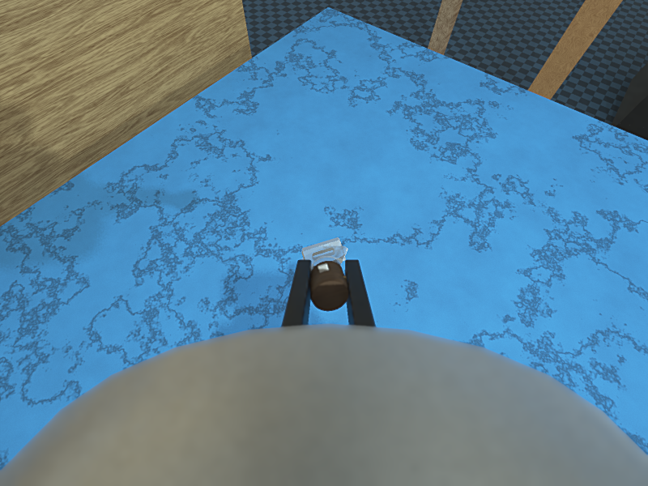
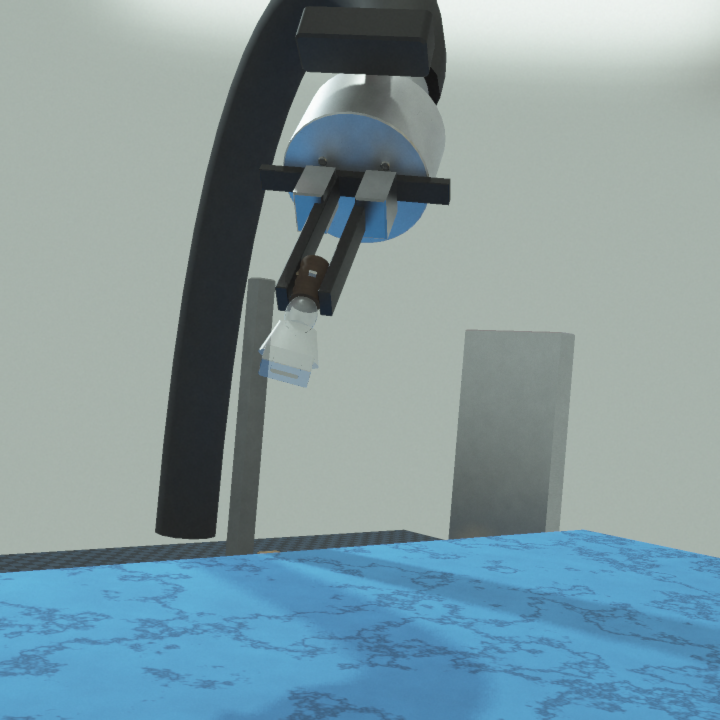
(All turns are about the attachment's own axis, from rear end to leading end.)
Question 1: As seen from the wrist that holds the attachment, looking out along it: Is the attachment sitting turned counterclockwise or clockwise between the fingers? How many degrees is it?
Counterclockwise, 16°
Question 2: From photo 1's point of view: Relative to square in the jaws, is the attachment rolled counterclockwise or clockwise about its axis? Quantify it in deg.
Counterclockwise, 16°
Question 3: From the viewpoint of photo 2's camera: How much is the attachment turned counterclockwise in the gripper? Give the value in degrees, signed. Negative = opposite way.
-16
